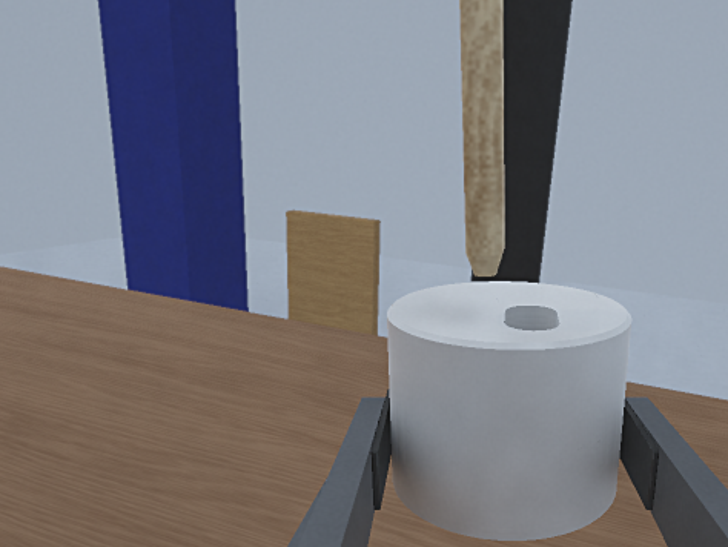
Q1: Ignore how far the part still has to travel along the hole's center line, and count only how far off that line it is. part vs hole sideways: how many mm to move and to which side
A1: 8.4 mm, right
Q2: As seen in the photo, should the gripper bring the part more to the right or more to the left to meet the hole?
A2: It should bring it more to the right.
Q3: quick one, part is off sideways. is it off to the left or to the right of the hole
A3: to the left
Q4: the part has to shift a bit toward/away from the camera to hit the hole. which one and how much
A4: away, 2.0 mm
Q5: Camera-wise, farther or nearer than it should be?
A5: Nearer
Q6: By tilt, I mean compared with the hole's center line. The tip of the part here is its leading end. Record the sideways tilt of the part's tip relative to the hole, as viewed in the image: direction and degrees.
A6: Right, 2°
